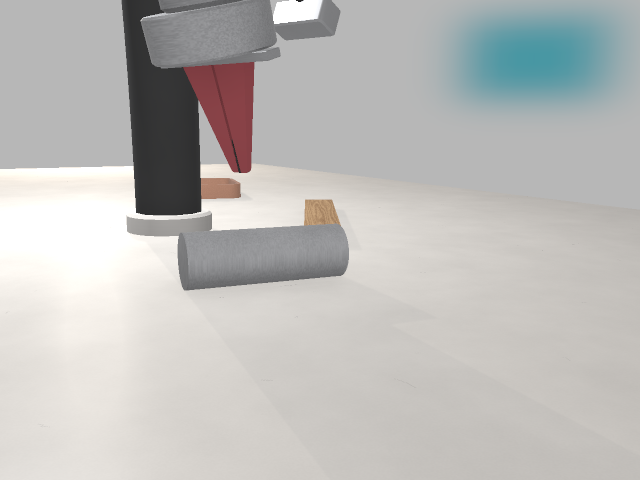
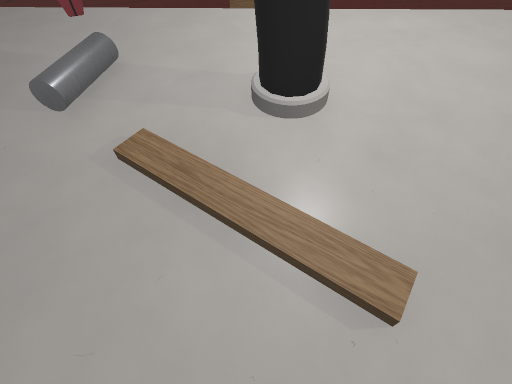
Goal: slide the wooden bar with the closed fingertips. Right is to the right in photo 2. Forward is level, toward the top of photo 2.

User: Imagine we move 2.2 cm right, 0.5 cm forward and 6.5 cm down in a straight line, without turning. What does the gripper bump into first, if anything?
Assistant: Nothing
